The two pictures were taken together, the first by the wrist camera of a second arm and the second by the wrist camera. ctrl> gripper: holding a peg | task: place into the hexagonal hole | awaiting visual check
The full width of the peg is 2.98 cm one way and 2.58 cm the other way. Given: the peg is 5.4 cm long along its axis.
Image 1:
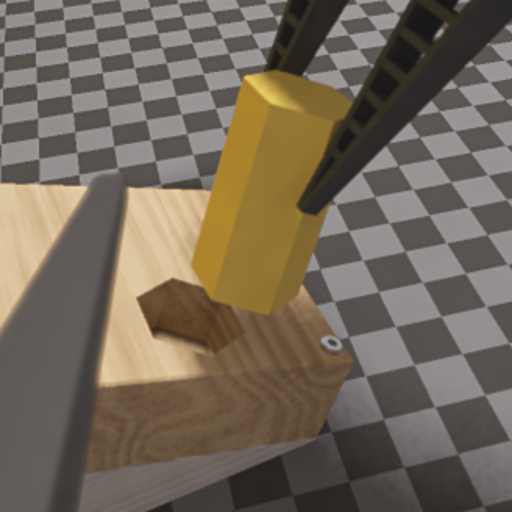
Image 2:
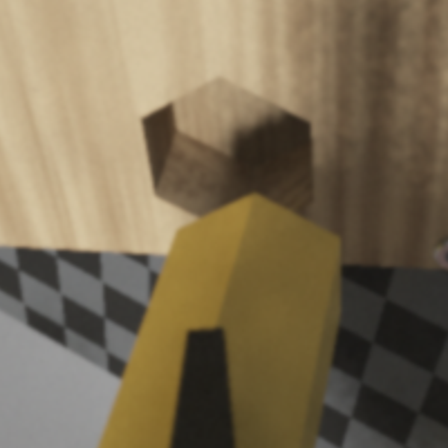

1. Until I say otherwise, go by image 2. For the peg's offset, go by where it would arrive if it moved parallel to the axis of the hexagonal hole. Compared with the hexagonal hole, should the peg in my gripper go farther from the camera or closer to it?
It should go closer to the camera.

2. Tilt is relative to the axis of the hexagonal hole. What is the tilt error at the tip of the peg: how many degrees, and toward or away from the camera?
4° away from the camera

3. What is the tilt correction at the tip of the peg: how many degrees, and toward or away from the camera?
4° toward the camera

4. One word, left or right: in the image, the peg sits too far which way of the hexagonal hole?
right

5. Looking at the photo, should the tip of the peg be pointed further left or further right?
It should be pointed further left.

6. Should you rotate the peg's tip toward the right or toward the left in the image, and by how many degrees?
Toward the left, 2°

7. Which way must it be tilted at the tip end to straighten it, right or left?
left
